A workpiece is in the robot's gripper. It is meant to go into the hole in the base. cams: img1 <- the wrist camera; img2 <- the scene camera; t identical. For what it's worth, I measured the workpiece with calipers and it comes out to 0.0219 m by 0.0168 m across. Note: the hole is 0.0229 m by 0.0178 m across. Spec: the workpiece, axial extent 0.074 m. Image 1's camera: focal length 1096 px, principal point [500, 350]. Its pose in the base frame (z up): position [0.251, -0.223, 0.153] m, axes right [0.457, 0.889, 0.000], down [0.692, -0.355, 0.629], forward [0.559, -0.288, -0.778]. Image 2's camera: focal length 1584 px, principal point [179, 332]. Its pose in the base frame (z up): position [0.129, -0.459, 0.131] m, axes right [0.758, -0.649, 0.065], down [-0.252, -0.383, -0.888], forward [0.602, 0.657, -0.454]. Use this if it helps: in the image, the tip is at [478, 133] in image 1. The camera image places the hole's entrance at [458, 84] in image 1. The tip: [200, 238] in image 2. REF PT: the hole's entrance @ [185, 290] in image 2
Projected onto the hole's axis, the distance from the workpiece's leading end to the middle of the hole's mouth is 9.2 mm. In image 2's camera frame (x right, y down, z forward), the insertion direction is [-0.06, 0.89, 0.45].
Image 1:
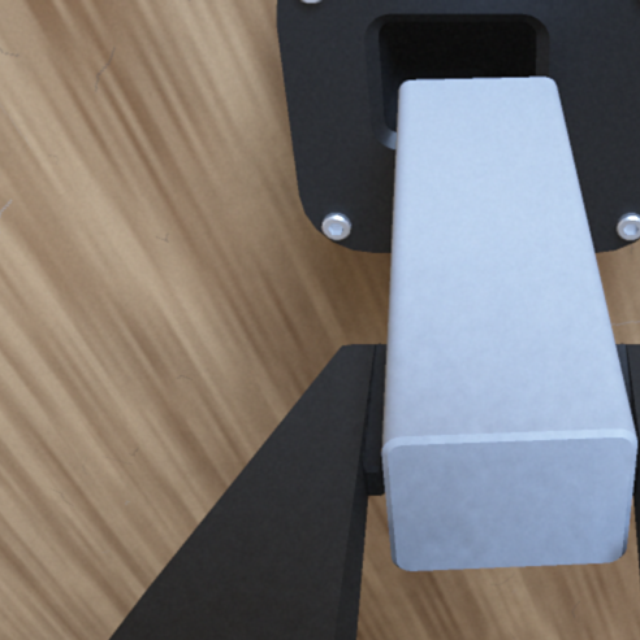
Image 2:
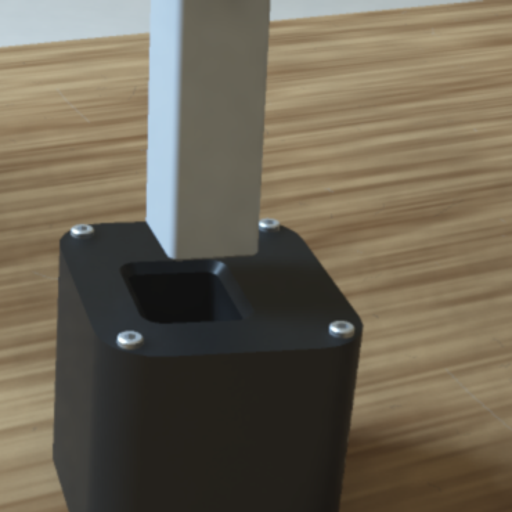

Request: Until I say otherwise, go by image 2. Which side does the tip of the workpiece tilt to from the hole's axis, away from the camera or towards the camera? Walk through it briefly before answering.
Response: If it were straight, the workpiece would be seen about 66° from end-on
It's seen about 69° from end-on
Its tail end leans 69 - 66 = 3° away from the camera, so its tip points towards the camera
Final answer: Towards
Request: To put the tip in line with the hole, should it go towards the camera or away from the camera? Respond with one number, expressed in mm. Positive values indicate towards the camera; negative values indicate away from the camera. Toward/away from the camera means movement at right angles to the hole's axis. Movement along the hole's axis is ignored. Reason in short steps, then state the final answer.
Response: Image 2: tip at [200, 238], hole at [185, 290]
Image 1: tip at [478, 133], hole at [458, 84]
Let g be the gap along the axis, d the offset away from image 2's camera, and s the offset to the right in image 2
s ≈ 2.1 mm
In image 2 it looks 9.9 mm out along the axis: 0.9 g + 0.43 d = 9.9
In image 1 it looks 3.4 mm across the axis (right is positive): 0.98 d - 0.18 s = 3.4
Solving: g = 9.2 mm, d = 3.9 mm
Final answer: 3.9
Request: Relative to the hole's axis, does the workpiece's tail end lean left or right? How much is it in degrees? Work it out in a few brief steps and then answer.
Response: Tip at [200, 238]
30 mm back along its center line: [206, 81]
If it were straight, that would be at [212, 84]
The difference has a component of 6.5 px left
At about 5.58 px/mm, that's 6.5 / 5.58 = 1.2 mm
Its tail end leans asin(1.2 / 30) = 2° that way, so its tip points right
Final answer: Left, 2°
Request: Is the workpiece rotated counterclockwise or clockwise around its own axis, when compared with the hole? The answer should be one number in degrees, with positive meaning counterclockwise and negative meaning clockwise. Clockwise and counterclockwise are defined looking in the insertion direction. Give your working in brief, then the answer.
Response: Across its tip, its midline runs from [159, 240] to [241, 235]
Matched to the hole, that would run from [159, 240] to [241, 235]
So it's rolled about 0°
Final answer: 0
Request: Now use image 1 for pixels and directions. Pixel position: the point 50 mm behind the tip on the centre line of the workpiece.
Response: [496, 345]
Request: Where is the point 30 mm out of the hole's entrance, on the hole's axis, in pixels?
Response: [450, 189]
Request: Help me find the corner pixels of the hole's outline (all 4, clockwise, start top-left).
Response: [376, 26], [537, 26], [534, 139], [384, 138]
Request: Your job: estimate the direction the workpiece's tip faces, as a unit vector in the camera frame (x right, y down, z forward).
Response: [-0.05, -0.61, 0.79]
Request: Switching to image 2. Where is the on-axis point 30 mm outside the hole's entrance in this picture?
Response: [196, 139]
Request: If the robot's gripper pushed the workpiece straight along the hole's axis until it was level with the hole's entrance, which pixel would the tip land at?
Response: [197, 282]
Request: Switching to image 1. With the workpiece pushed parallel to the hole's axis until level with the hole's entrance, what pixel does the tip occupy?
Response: [479, 103]
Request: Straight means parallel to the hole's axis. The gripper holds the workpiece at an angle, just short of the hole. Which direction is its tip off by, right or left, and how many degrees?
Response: Left, 3 degrees
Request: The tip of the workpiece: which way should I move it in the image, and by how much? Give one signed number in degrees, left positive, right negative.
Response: -3°
